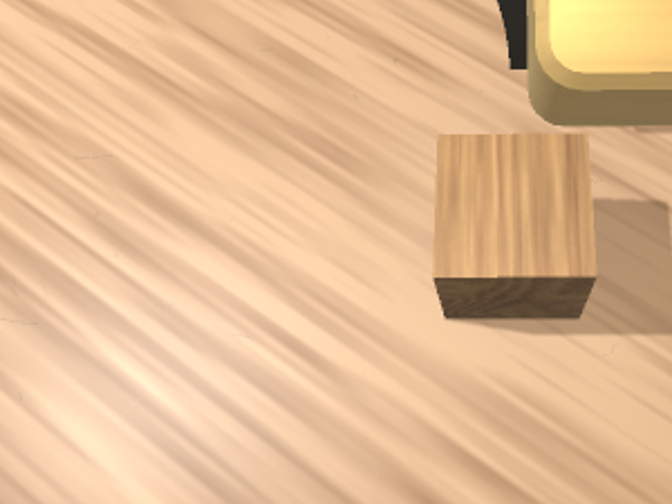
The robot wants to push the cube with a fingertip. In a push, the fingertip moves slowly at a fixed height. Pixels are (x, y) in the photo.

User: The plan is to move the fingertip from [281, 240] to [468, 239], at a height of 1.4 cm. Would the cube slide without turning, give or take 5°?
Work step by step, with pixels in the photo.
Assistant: In the photo, it goes mostly right.
The center of mass is at [512, 231]. Projected to the push's height, it's at [512, 239].
The push's line passes through the center of mass.
Pushing right, through the center of mass, slides it with almost no turn.
Answer: Yes.
